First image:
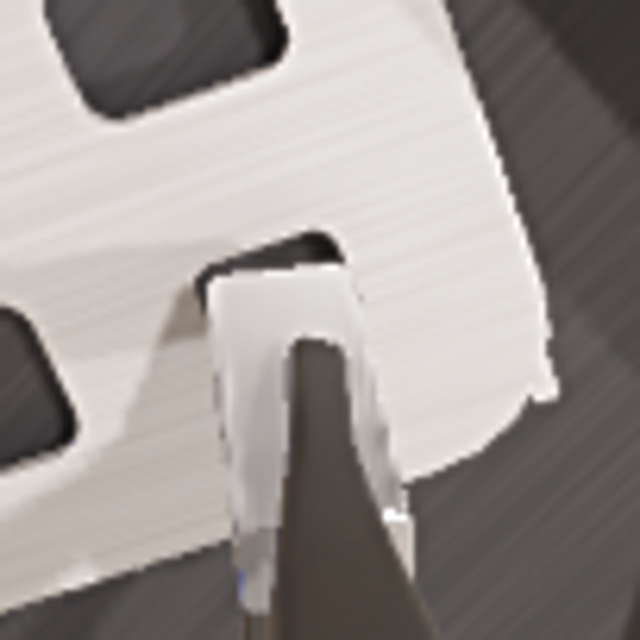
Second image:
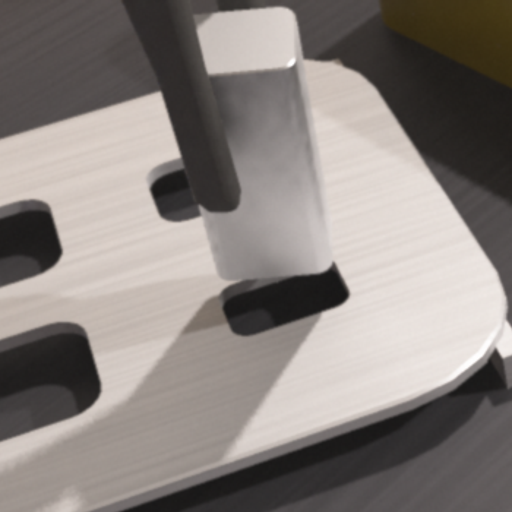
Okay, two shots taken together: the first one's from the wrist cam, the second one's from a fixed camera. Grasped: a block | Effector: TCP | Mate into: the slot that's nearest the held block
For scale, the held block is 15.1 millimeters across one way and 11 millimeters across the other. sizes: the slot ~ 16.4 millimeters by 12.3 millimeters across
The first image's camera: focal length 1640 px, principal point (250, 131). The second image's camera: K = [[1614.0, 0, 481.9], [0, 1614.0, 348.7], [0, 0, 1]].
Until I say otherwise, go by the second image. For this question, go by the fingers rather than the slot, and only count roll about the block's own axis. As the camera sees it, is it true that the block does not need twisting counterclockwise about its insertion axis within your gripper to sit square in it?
Yes

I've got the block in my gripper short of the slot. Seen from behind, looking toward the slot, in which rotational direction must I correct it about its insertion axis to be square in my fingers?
Clockwise

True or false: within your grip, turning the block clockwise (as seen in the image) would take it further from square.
False

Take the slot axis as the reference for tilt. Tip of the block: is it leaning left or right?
Left.

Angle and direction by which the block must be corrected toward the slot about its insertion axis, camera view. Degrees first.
17° counterclockwise

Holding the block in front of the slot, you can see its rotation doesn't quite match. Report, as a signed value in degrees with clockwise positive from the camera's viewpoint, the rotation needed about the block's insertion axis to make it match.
-17 degrees

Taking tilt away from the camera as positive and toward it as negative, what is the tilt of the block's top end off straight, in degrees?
-12°

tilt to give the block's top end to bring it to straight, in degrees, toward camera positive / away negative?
-12°

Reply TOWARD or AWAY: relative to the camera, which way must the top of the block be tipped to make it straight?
AWAY

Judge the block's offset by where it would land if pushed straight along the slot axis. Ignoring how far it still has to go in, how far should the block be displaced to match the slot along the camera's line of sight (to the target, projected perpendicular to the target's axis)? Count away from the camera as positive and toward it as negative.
-1.7 mm

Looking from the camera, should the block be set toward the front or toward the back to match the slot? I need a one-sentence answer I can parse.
It should be set toward the front.
